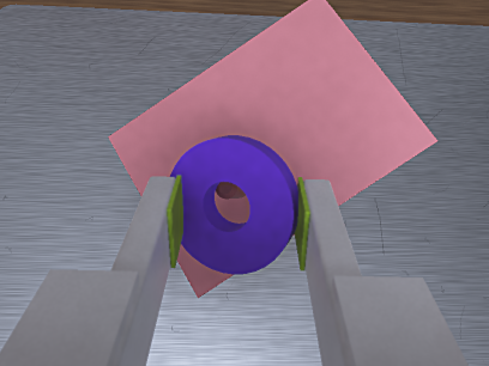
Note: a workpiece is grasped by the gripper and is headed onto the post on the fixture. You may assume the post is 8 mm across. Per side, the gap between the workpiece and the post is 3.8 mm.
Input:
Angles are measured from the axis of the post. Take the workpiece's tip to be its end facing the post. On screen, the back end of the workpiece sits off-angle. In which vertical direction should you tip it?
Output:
Up
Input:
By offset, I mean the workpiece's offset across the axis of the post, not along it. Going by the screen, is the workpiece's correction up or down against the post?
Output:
The correction is up on the screen.
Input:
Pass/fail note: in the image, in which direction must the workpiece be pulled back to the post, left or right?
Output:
Left
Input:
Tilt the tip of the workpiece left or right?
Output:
Left
